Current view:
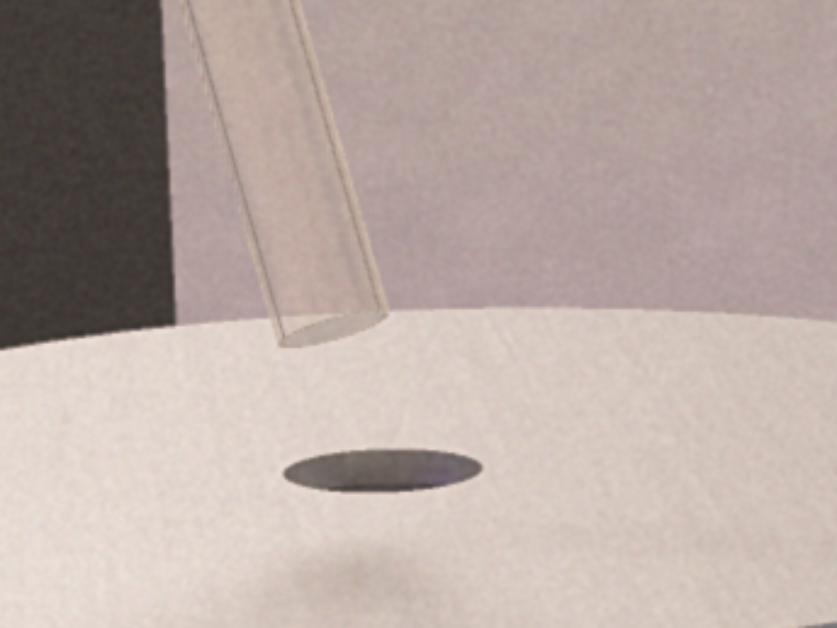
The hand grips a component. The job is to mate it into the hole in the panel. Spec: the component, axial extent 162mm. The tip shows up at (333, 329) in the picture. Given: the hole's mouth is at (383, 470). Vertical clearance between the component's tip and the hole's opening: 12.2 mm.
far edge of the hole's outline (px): (381, 448)
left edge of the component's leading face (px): (277, 344)
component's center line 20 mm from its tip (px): (249, 34)
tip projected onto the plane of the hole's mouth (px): (340, 515)
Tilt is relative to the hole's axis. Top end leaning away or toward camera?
away
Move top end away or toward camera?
toward
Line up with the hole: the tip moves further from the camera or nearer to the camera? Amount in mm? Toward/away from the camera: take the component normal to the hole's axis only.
further, 12.8 mm
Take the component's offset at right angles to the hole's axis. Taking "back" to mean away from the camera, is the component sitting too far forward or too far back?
too far forward
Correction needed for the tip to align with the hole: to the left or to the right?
right
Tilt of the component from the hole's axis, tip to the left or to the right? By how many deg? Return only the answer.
right, 14°
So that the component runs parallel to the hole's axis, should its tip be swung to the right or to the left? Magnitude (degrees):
left, 14°
